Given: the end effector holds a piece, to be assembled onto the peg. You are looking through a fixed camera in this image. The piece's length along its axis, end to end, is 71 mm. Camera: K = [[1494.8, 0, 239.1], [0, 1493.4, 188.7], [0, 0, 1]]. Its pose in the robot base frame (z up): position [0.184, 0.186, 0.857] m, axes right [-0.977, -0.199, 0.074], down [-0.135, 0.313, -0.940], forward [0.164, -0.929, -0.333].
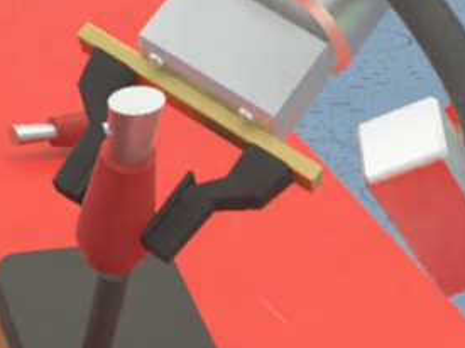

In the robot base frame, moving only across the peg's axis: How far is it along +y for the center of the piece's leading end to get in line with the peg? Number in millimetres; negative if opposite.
-3.0
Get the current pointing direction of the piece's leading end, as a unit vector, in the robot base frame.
[0.20, -0.47, -0.86]
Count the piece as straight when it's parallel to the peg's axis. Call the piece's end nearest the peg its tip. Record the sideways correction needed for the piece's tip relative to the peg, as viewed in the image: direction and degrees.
Left, 2°
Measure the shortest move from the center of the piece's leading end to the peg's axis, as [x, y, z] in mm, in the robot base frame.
[-1.7, -3.0, 0.6]
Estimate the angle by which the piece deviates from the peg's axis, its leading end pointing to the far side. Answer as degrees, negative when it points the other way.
+11
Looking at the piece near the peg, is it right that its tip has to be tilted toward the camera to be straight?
Yes
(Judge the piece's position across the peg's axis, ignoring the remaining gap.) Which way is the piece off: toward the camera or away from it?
Toward the camera, 2.8 mm.
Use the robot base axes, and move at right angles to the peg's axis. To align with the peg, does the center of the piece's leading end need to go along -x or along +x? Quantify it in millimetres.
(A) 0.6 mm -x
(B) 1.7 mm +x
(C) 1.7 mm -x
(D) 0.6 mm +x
C
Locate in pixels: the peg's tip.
(114, 271)
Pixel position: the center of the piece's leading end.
(112, 251)
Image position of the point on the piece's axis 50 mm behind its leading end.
(129, 148)
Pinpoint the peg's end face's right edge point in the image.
(129, 274)
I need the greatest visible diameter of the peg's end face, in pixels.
31 px
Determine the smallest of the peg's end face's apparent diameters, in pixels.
21 px
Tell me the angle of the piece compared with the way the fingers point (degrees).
68 degrees
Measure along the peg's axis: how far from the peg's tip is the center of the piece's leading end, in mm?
10.4 mm
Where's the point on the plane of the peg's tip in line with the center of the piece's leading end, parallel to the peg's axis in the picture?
(106, 275)
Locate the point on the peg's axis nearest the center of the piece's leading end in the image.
(120, 247)
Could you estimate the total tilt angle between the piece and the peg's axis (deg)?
11 degrees
